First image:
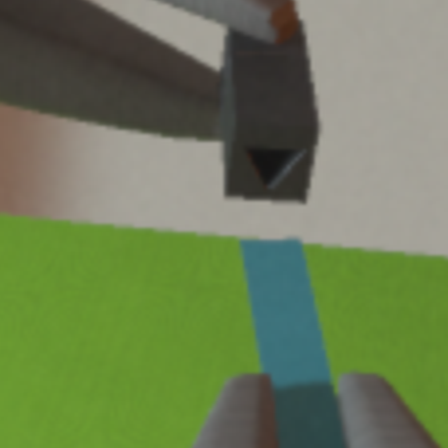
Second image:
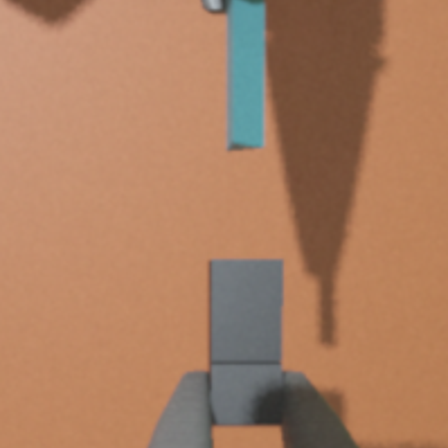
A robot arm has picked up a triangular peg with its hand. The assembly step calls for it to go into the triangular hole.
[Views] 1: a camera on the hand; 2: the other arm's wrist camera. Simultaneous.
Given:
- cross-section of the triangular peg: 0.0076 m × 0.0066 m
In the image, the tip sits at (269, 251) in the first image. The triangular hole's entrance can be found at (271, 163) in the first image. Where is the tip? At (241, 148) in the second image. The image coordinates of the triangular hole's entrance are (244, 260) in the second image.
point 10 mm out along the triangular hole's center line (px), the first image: (276, 206)
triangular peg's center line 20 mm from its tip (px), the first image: (290, 361)
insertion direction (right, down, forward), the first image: [0.00, -0.62, 0.79]
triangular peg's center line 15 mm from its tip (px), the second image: (241, 67)
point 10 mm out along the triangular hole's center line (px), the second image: (244, 206)
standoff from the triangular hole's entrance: 21 mm
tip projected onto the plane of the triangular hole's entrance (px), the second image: (240, 259)
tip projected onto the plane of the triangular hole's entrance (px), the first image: (260, 157)
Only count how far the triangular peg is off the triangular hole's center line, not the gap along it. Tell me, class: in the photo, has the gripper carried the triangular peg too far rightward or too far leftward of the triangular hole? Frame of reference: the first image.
It has carried it too far leftward.
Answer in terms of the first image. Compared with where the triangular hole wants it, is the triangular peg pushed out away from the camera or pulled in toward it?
Pulled in
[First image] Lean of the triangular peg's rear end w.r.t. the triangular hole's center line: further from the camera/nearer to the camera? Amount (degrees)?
1° further
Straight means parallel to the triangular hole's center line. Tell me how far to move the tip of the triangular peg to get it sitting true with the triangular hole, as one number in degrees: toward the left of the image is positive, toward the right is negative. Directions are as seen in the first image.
-3°
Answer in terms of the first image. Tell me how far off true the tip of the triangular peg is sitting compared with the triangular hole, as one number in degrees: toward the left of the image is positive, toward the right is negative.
3°
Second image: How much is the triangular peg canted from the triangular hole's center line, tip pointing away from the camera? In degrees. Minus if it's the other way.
-4
